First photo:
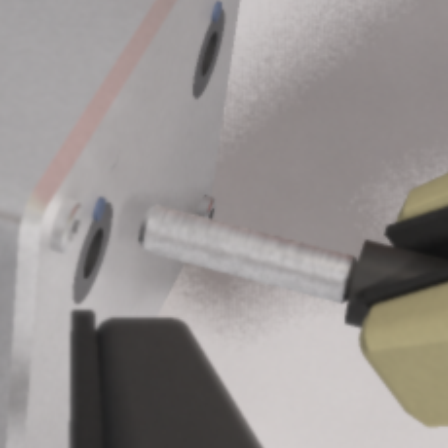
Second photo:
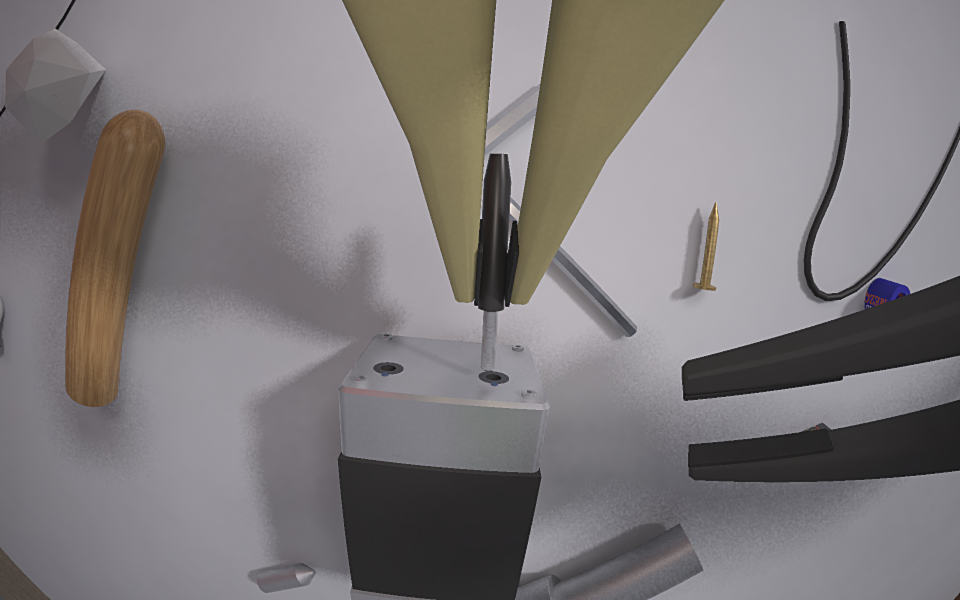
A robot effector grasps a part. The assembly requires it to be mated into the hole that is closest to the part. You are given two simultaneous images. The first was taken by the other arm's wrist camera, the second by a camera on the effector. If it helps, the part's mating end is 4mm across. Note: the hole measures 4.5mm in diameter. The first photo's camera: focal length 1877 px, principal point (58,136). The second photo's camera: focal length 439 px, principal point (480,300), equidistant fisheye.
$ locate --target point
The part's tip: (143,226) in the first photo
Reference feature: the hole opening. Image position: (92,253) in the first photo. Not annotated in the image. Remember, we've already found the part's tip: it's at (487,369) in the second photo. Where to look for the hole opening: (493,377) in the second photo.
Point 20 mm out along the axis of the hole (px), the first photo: (322,326)
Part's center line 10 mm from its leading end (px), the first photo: (260,256)
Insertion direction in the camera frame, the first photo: [-0.93, -0.28, 0.25]
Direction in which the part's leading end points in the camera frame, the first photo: [-0.94, -0.24, 0.24]
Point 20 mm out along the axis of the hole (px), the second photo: (500,311)
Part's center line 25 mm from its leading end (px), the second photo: (492,282)
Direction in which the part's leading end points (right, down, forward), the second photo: [-0.04, 0.96, 0.26]
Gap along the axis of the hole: 3.5 mm
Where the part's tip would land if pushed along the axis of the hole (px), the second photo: (486,380)
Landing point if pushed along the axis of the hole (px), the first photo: (104,214)
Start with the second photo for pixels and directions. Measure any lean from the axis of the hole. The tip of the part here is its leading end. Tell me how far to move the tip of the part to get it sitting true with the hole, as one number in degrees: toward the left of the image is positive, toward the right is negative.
2.3°
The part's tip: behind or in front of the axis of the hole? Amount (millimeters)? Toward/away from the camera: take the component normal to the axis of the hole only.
2.8 mm in front
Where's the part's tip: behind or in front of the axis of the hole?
In front
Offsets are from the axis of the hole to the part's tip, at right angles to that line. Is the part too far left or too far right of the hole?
left
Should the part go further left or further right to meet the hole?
right
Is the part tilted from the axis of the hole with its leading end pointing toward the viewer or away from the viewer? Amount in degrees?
1.6° away
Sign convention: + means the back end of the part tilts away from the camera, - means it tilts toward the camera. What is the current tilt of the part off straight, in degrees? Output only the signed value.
-1.6
